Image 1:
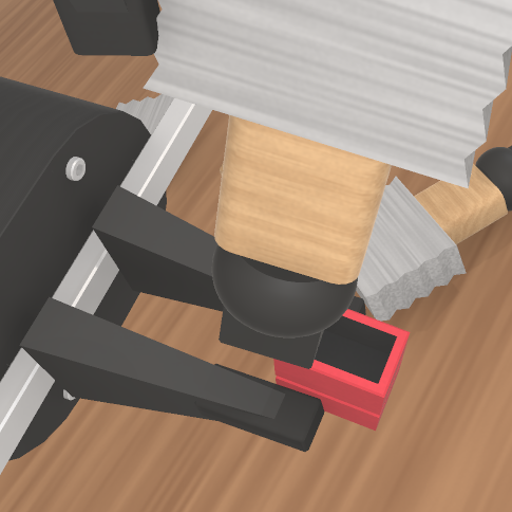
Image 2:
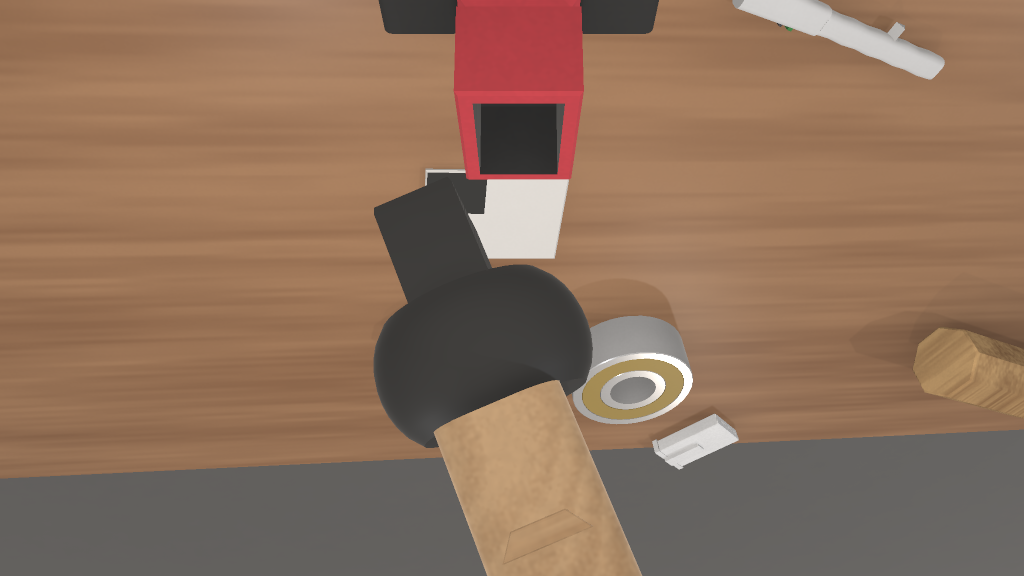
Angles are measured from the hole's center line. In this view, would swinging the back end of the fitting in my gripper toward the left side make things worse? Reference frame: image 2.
No
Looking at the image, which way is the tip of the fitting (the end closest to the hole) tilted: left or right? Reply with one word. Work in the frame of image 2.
left
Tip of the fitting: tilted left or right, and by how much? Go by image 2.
Left by 22°
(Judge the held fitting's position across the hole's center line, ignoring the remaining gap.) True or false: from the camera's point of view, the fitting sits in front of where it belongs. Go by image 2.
True
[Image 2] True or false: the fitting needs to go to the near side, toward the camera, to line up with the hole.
False
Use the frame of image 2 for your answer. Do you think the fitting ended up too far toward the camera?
Yes
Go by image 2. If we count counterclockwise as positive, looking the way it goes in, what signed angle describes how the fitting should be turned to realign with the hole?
-7°
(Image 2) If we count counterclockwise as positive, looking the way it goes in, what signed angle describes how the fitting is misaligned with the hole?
7°
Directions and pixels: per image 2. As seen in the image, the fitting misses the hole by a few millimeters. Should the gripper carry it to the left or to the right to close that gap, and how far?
To the right, 10 mm
